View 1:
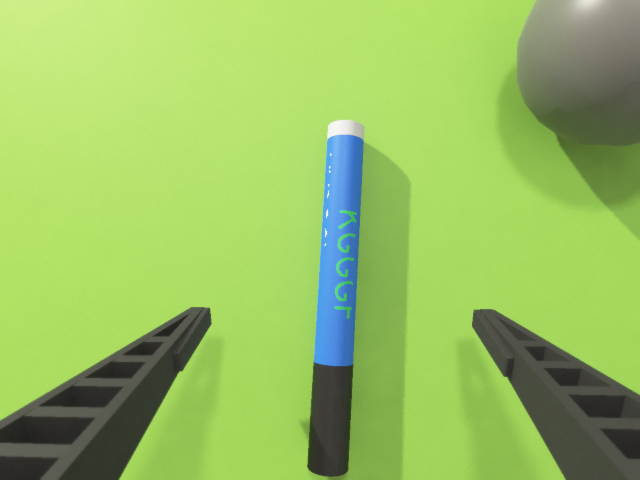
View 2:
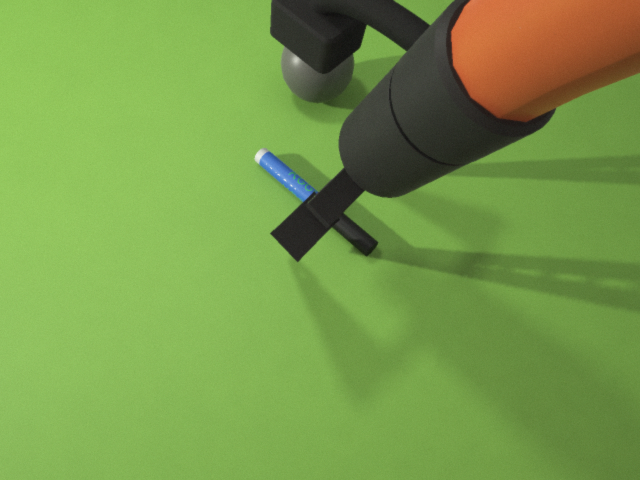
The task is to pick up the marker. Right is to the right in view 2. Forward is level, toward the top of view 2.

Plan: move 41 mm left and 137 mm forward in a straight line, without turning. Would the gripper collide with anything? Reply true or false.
true
